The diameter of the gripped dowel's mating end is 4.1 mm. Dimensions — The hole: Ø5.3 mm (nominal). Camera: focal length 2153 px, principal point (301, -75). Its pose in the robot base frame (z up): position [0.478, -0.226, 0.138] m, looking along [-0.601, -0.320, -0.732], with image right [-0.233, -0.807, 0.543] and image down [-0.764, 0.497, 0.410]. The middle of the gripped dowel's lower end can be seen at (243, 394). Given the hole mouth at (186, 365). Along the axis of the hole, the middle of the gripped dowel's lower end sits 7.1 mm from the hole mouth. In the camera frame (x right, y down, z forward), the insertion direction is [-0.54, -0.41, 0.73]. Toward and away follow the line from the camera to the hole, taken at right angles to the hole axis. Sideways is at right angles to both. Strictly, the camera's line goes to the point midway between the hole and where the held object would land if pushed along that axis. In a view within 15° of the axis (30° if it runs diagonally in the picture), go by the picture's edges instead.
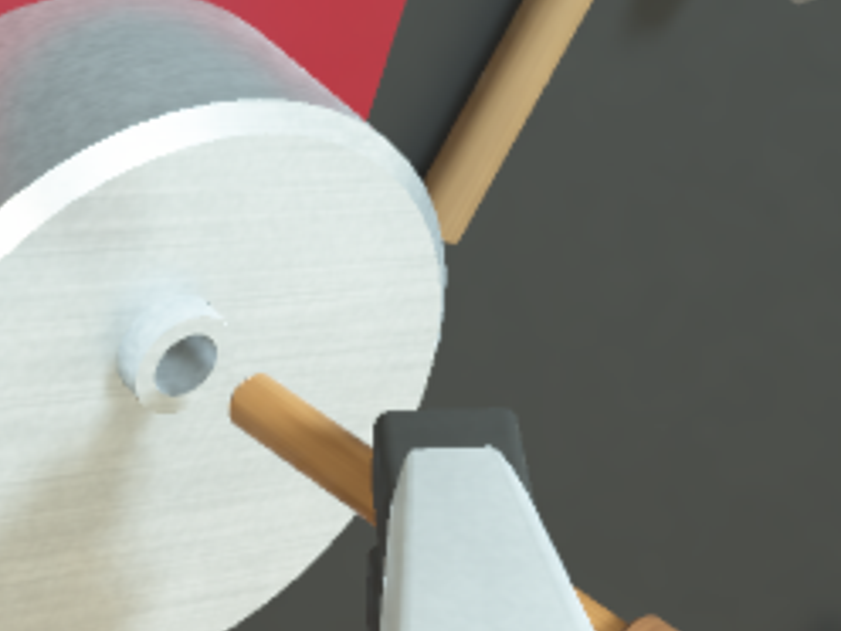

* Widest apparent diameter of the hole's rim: 74 px
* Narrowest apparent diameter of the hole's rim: 48 px

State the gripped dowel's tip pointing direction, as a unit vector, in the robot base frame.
[0.07, 0.20, -0.98]

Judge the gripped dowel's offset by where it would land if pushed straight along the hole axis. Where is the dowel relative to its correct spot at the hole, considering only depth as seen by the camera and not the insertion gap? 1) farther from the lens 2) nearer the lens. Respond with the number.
2
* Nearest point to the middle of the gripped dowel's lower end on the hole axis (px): (236, 421)

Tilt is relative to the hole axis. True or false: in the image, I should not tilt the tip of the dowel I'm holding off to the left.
True

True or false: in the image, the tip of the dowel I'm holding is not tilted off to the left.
False
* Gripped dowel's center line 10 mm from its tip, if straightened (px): (322, 480)

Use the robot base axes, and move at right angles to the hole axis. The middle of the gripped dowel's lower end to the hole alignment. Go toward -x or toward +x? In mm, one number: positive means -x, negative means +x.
+1.9

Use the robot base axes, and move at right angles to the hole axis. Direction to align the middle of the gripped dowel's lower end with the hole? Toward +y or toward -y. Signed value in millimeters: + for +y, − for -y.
+1.2

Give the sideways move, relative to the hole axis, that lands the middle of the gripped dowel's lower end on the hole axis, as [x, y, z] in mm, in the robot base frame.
[-1.9, 1.2, 0.0]
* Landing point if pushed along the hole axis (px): (192, 339)
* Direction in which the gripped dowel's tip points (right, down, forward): [-0.71, -0.35, 0.61]

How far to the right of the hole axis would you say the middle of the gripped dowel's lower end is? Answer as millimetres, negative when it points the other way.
+1.6
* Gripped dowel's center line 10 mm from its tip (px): (346, 467)

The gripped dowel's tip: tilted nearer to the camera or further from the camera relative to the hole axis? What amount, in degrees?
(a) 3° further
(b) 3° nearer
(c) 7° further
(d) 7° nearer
d

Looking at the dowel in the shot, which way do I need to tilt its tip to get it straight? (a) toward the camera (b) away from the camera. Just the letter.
b
